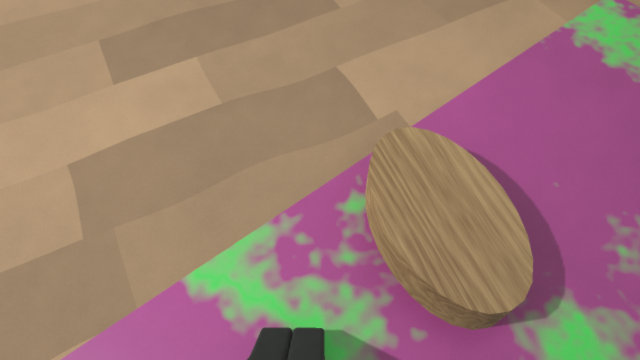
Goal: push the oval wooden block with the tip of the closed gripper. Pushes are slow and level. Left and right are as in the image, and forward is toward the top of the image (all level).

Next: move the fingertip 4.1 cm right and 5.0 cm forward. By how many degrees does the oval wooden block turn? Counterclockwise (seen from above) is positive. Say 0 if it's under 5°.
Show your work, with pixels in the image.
The push goes from [292, 342] to [402, 207].
In the image, it goes mostly up.
The center of mass is at [439, 219]. Projected to the push's height, it's at [436, 225].
The push's line passes left of the center of mass.
Pushing up, left of the center of mass, turns it clockwise.
Answer: -28

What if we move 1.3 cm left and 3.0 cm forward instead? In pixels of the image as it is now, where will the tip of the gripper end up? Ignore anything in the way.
[260, 255]

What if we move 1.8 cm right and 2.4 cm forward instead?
[347, 271]

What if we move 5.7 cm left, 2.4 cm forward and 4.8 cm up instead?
[66, 202]

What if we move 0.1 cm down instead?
[292, 342]
